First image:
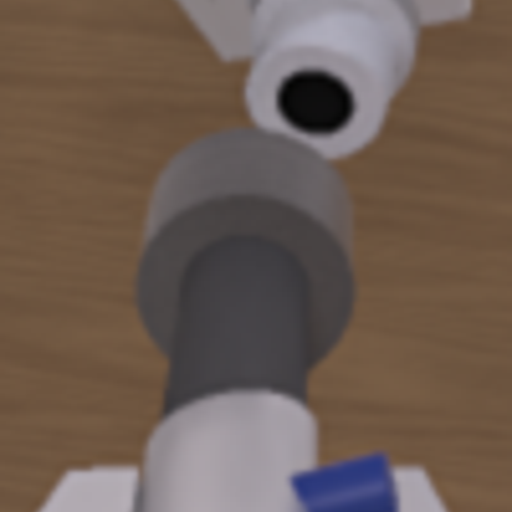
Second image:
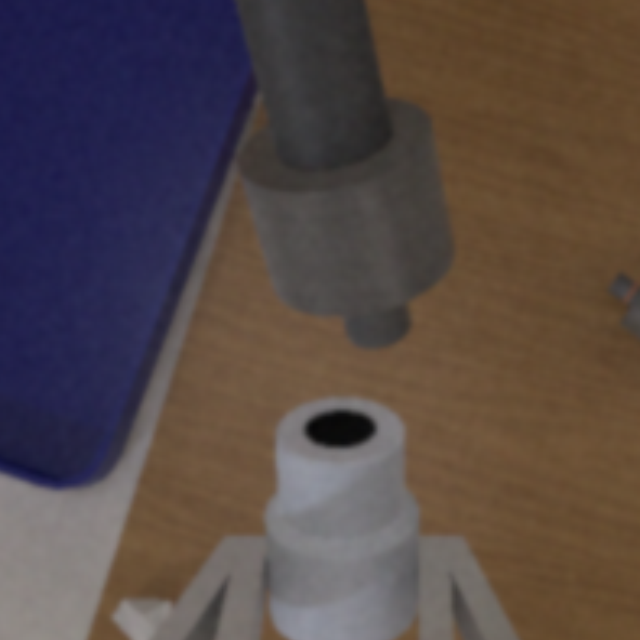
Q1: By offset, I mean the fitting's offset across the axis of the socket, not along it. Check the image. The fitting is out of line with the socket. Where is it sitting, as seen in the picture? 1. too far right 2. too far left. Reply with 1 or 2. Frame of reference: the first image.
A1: 2
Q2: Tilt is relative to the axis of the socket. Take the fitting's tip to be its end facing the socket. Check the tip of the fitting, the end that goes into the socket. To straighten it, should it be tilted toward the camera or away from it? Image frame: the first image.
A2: Toward the camera
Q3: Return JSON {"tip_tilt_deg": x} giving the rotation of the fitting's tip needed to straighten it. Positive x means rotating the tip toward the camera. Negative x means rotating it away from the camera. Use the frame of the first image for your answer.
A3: {"tip_tilt_deg": 12}
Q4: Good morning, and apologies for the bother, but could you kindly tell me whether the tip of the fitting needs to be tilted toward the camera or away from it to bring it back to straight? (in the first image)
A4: Toward
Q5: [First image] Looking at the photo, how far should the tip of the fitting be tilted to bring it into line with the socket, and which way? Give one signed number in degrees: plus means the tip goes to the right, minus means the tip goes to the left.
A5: 5°
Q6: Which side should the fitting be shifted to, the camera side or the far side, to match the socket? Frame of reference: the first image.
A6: The camera side, 2 mm.
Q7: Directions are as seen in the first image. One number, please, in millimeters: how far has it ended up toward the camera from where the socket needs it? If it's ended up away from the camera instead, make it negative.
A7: -2 mm
